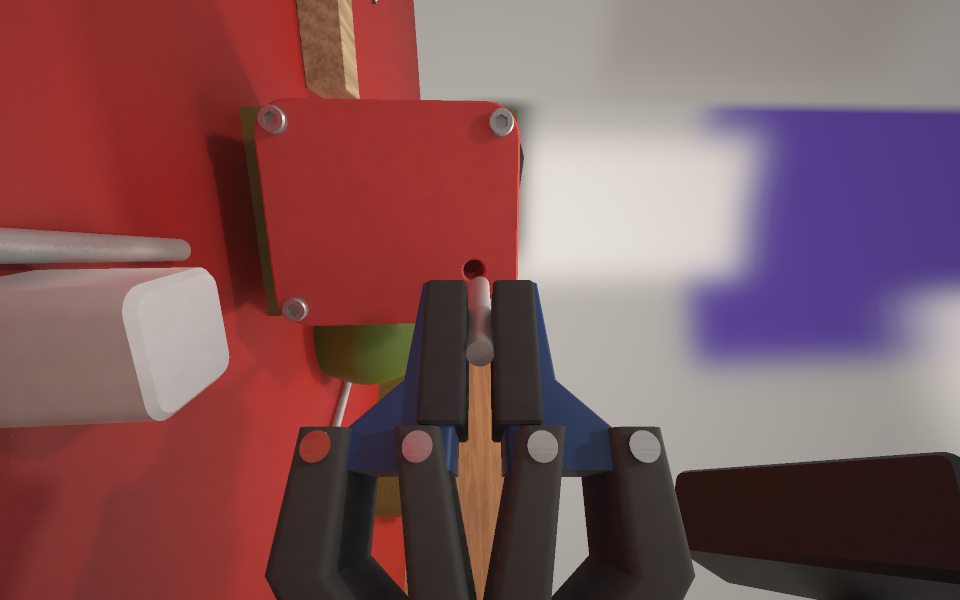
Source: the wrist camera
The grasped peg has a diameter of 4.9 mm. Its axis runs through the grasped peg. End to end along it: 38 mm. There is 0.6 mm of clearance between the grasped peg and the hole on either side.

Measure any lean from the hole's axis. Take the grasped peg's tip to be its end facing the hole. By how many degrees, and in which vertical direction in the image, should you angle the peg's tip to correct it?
7° down
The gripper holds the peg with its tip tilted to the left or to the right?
The tip is tilted to the right.
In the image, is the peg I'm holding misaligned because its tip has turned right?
Yes
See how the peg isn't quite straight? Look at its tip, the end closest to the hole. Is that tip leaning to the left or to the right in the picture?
Right
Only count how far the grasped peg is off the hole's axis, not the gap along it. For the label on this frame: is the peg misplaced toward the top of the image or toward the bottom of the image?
Bottom
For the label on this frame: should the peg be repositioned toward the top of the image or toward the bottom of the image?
Top
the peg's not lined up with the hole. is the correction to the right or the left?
to the left
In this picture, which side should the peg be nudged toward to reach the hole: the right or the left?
It should be nudged toward the left.
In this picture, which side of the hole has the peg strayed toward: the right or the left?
It has strayed toward the right.
